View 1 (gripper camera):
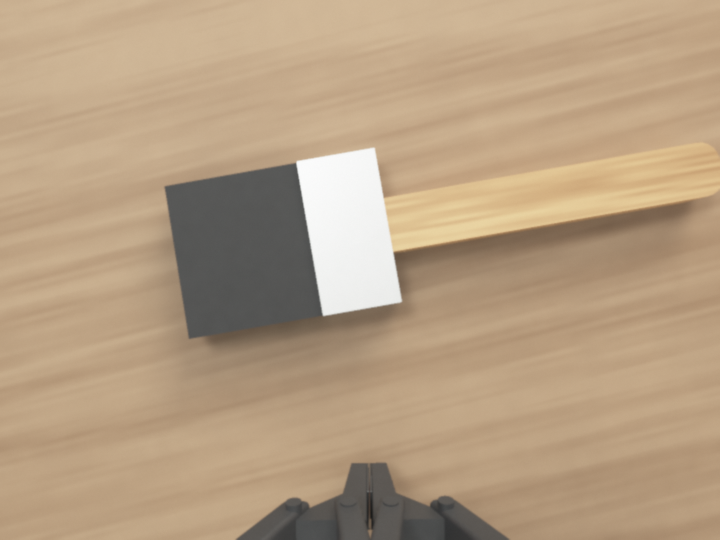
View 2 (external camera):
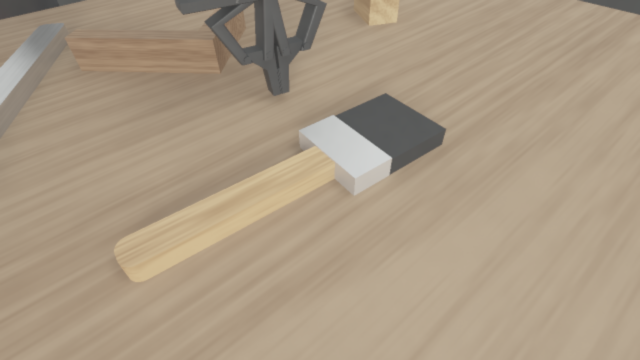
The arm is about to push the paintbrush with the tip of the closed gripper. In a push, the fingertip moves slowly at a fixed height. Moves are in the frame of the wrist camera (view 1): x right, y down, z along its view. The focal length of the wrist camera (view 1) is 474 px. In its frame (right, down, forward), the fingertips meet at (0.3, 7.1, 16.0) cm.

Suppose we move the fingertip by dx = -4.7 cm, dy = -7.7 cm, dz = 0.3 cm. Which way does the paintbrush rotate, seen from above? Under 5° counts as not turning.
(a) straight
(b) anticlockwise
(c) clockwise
c

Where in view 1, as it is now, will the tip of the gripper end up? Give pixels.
(234, 253)

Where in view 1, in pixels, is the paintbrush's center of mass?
(385, 227)
